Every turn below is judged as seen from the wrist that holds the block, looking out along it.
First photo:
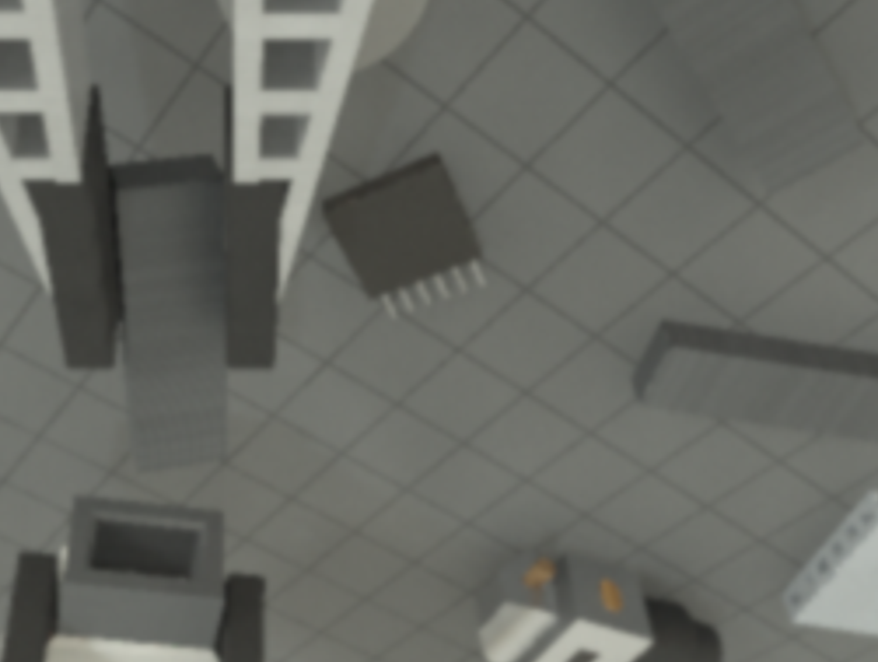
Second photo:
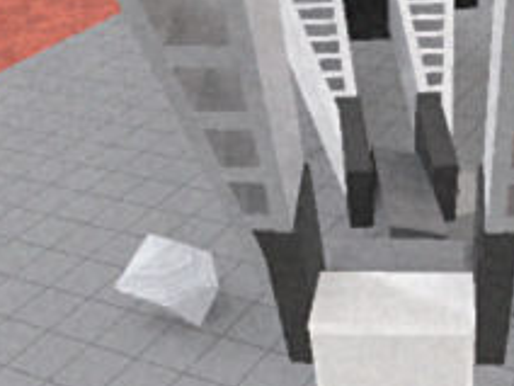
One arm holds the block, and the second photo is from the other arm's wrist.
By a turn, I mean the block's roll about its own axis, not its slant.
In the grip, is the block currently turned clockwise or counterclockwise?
counterclockwise

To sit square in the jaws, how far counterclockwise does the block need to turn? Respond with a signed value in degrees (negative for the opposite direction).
-14
